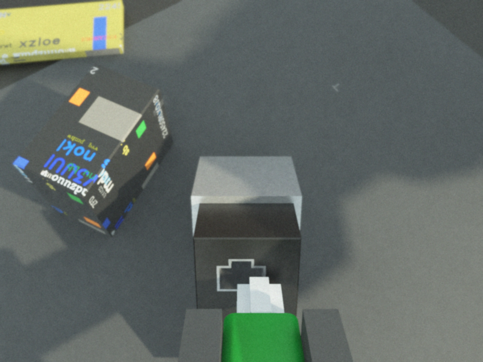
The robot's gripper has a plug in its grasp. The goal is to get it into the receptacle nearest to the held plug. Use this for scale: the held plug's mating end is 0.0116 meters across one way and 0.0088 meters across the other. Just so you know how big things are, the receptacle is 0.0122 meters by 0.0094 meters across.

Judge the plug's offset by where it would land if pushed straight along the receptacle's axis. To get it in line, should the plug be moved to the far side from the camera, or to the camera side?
To the camera side, 2.5 mm.
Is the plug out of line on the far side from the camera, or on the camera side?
On the far side from the camera, 2.5 mm.
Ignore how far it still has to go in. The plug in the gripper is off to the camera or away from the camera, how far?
Away from the camera, 2.5 mm.
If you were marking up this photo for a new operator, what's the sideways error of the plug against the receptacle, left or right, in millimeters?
Right, 4.7 mm
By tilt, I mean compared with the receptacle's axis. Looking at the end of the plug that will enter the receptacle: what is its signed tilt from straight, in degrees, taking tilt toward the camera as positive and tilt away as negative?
-3°
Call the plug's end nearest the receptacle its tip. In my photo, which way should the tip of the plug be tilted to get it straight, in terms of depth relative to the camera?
Toward the camera
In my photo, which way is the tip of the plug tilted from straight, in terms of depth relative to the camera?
Away from the camera
